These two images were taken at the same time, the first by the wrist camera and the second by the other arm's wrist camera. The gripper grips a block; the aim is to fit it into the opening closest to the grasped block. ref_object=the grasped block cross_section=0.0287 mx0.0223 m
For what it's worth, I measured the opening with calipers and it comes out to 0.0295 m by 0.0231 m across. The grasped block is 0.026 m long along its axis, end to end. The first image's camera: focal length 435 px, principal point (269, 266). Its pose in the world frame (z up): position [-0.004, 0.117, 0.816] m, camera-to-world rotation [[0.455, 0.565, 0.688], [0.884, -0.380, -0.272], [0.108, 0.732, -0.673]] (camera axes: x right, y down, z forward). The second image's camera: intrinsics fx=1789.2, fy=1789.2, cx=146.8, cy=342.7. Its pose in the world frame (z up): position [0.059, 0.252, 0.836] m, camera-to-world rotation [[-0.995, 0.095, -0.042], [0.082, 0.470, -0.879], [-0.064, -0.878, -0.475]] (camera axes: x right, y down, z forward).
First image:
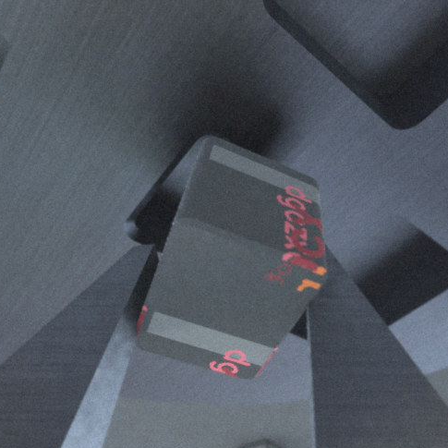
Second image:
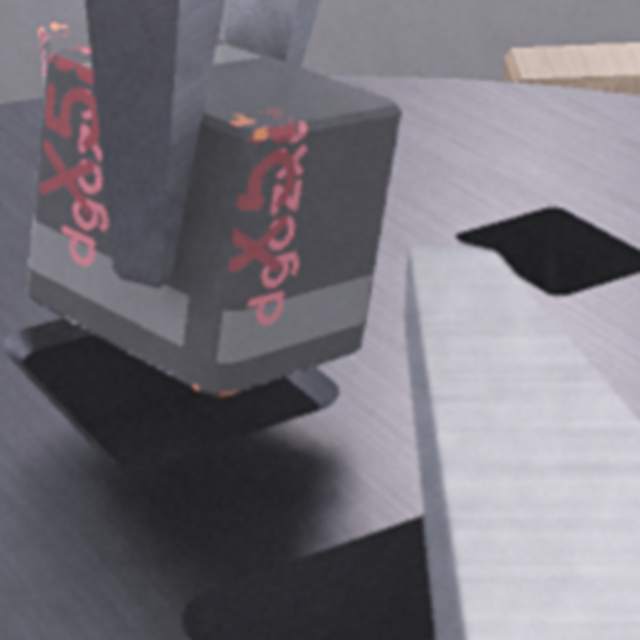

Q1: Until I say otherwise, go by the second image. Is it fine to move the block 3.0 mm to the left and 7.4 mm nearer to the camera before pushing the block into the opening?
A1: No. That move goes the wrong way. Tilt the block's back end 10 degrees to the left and 5 degrees nearer to the camera, pivoting on its leading end. Roll it 17 degrees clockwise, as seen from its back end. Move the block 3.0 mm to the left and 7.4 mm further from the camera. Then push it straight in.

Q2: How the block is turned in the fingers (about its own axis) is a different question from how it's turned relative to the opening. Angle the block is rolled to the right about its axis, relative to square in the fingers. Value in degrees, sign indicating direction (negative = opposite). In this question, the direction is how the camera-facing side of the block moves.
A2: -26

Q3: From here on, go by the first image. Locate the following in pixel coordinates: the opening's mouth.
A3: (210, 212)

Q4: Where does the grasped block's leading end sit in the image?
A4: (237, 218)

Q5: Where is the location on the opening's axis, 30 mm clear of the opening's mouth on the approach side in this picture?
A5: (213, 326)

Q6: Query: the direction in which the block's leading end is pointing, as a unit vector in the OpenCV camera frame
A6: [0.03, -0.65, 0.76]

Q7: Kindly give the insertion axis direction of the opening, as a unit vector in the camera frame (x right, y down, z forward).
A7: [-0.11, -0.73, 0.67]

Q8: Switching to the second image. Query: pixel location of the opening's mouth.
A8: (165, 367)

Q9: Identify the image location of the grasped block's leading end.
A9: (192, 324)

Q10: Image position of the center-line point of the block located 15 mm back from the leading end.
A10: (209, 184)

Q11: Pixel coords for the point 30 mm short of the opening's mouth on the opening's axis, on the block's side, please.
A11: (147, 104)

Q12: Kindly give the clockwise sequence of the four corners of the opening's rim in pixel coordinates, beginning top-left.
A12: (13, 340), (196, 288), (330, 396), (129, 460)

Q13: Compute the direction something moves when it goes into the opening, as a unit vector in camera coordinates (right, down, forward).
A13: [0.06, 0.88, 0.47]

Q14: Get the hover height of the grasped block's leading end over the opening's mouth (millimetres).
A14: 8.9

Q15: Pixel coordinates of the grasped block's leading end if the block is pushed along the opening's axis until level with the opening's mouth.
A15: (196, 400)

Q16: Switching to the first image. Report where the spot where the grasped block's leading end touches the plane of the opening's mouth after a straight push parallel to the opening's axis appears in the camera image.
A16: (234, 190)
